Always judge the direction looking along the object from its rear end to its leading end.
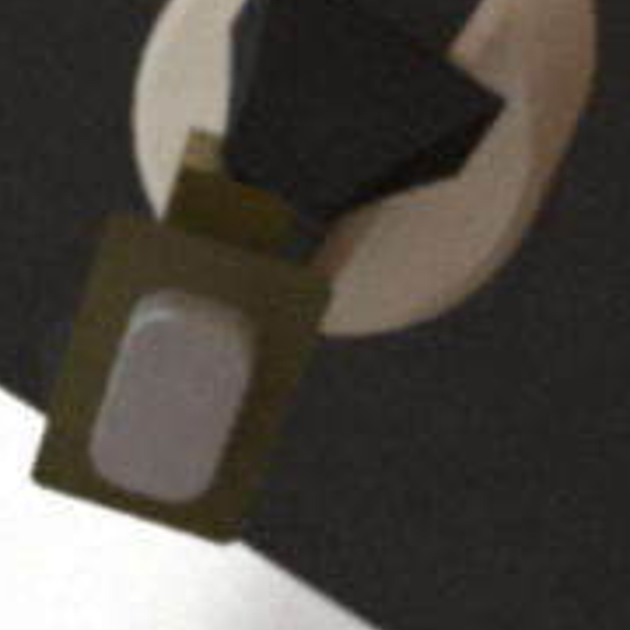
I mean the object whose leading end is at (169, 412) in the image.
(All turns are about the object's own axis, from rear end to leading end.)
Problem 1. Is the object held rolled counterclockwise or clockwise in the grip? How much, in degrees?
clockwise, 12.0 deg
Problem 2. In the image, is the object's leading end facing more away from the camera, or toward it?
toward
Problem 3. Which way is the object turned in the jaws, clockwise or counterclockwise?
clockwise
